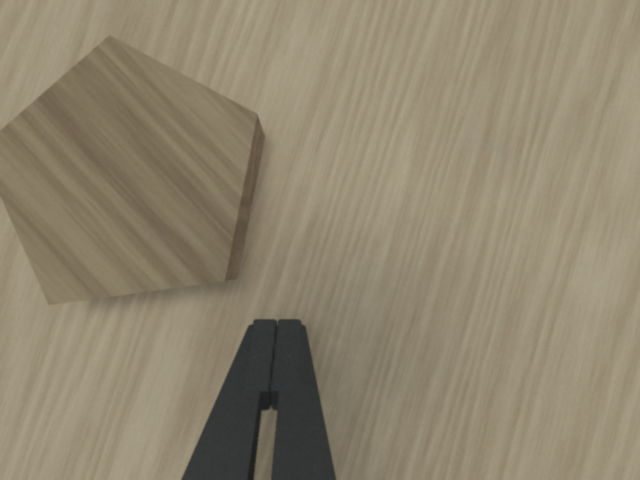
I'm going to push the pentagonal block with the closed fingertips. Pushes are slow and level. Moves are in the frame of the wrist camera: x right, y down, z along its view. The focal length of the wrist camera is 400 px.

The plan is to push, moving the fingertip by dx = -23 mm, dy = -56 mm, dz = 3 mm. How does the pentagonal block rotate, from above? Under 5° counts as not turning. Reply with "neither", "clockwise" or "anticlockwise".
anticlockwise

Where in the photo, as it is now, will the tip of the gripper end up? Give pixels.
(205, 148)

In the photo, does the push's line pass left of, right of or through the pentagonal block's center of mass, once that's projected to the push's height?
Right of it

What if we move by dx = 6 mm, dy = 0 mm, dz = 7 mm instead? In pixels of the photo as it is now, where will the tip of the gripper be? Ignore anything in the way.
(299, 323)

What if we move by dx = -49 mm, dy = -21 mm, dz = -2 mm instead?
(114, 259)
